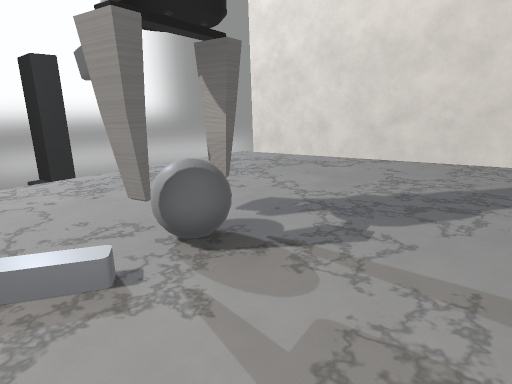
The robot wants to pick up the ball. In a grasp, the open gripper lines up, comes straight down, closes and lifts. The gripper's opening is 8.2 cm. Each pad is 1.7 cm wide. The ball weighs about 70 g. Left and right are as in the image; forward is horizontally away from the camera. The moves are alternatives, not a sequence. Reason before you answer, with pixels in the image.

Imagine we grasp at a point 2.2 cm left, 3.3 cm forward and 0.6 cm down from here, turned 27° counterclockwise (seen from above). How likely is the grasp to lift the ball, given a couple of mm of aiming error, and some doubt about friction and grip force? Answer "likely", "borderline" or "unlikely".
Open fingertips: (149, 198) and (181, 177)
Their height above the table: 3.2 cm
Way in: a finger hits the ball at (158, 176).
Answer: unlikely

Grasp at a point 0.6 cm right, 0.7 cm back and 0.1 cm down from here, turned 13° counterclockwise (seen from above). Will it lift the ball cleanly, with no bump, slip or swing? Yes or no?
Open fingertips: (159, 204) and (214, 179)
Their height above the table: 3.7 cm
Way in: clear.
The fingers overlap it by 2.3 cm from their tips.
Width at the pads: 5.8 cm
Once gripped, the pads press on it about 10° from head-on.
Weight: about 70 g
Center of mass: (191, 198), 0.3 cm horizontally from the middle of where it's gripped
The pads can hold that.
Answer: Yes

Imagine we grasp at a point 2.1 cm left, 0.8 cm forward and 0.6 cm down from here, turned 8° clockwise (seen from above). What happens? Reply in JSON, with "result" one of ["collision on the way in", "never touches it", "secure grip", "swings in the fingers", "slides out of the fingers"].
Open fingertips: (112, 205) and (201, 184)
Their height above the table: 3.2 cm
Way in: clear.
The fingers overlap it by 2.3 cm from their tips.
They meet a corner or a slope.
That's too steep for friction to hold.
Answer: {"result": "slides out of the fingers"}

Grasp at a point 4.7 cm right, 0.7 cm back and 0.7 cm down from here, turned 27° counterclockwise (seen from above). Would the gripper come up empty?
Open fingertips: (239, 212) and (251, 184)
Their height above the table: 3.1 cm
Way in: clear.
Between the pads: nothing. They close 0.3 cm to the side of it.
Answer: Yes.

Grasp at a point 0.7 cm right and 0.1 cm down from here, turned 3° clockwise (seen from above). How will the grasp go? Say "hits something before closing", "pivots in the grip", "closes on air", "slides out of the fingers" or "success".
Open fingertips: (150, 200) and (228, 179)
Their height above the table: 3.7 cm
Way in: clear.
The fingers overlap it by 2.3 cm from their tips.
Width at the pads: 5.8 cm
Once gripped, the pads press on it about 10° from head-on.
Weight: about 70 g
Center of mass: (191, 198), 0.1 cm horizontally from the middle of where it's gripped
The pads can hold that.
Answer: success

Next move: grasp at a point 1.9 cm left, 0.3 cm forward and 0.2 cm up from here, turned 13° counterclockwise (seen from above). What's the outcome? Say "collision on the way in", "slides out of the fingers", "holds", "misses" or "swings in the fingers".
Open fingertips: (124, 197) and (187, 175)
Their height above the table: 4.0 cm
Way in: clear.
The fingers overlap it by 1.5 cm from their tips.
They meet a corner or a slope.
That's too steep for friction to hold.
Answer: slides out of the fingers

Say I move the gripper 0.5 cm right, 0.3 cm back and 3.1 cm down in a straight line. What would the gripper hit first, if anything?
Path of the gripper's tip: (185, 187) to (194, 226)
Height above the table: 3.8 cm to 0.8 cm
Nothing is in the way.
Answer: Nothing

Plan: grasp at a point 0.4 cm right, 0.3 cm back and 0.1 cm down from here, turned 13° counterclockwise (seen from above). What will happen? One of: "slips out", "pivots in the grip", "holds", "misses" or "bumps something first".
Open fingertips: (158, 203) and (213, 179)
Their height above the table: 3.7 cm
Way in: clear.
The fingers overlap it by 2.4 cm from their tips.
Width at the pads: 5.8 cm
Once gripped, the pads press on it about 10° from head-on.
Weight: about 70 g
Center of mass: (191, 198), 0.1 cm horizontally from the middle of where it's gripped
The pads can hold that.
Answer: holds
